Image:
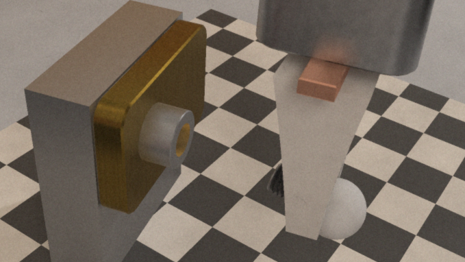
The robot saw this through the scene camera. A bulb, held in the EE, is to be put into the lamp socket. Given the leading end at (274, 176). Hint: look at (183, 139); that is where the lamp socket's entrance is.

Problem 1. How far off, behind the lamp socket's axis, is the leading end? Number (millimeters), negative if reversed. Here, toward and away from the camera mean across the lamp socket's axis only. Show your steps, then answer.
Leading end at (274, 176), lamp socket at (183, 139)
Gap along the axis ≈ 42.8 mm
Pushed straight in, it lands at (184, 151)
Its miss has a component of 4.2 px away from the viewer
Scale that way ≈ 0.69 px/mm
Offset = 4.2 / 0.69 = 6.1 mm
So: 6.1
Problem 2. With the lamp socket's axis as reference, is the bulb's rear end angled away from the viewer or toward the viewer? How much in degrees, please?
1° toward
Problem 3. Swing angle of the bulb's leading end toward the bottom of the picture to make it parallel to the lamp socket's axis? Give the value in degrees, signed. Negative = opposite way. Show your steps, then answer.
Leading end at (274, 176)
30 mm back along its center line: (335, 208)
If it were straight, that would be at (340, 194)
The difference has a component of 14.5 px toward the bottom of the picture
At about 2.34 px/mm, that's 14.5 / 2.34 = 6.2 mm
Its rear end leans asin(6.2 / 30) = 12° that way, so its leading end points toward the top of the picture
So: 12
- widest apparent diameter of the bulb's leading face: 31 px
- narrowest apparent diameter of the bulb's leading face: 5 px
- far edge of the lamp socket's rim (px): (188, 141)
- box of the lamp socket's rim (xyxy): [175, 123, 189, 156]
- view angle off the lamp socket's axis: 72°
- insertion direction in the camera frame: [-0.95, -0.24, 0.20]
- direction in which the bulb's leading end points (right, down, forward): [-0.87, -0.44, 0.23]
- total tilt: 12°
